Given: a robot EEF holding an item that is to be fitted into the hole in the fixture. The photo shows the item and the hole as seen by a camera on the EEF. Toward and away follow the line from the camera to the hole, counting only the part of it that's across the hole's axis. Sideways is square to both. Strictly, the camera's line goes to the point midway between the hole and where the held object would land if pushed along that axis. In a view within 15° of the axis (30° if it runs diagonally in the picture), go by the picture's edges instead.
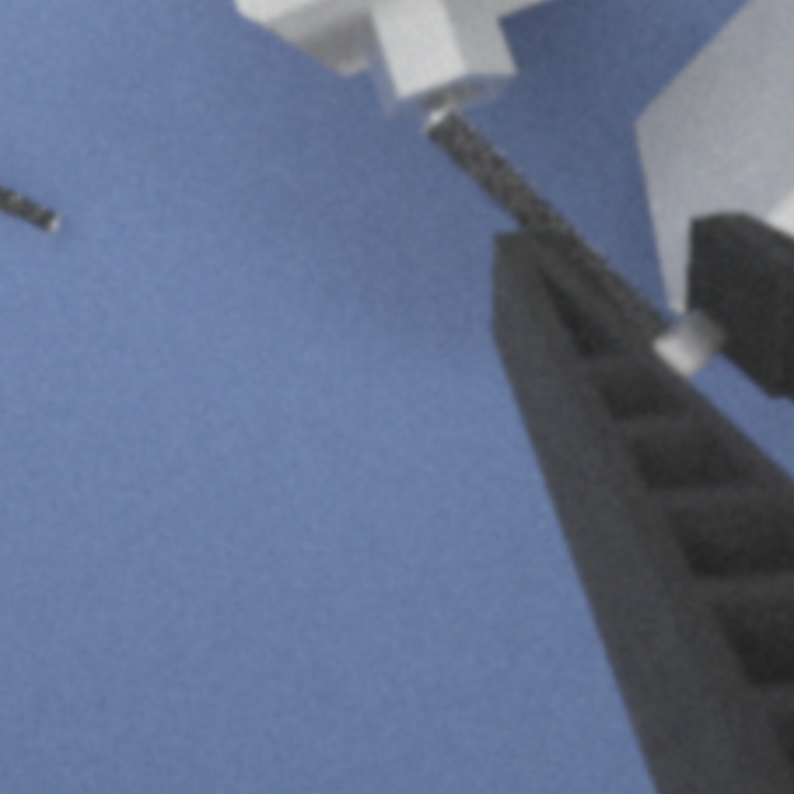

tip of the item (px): (436, 117)
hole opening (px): (450, 97)
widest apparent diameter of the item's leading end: 48 px
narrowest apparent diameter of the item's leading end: 4 px
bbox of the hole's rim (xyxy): [418, 84, 482, 110]
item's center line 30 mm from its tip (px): (663, 344)
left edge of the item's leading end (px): (418, 132)
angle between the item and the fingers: 59°
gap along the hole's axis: 1.7 mm
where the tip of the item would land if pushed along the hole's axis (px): (431, 101)
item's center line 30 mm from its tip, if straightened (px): (536, 406)
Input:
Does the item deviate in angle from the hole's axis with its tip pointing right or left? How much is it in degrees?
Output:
left, 25°
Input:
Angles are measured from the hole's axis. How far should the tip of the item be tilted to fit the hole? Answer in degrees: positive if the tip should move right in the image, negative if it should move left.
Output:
+25°
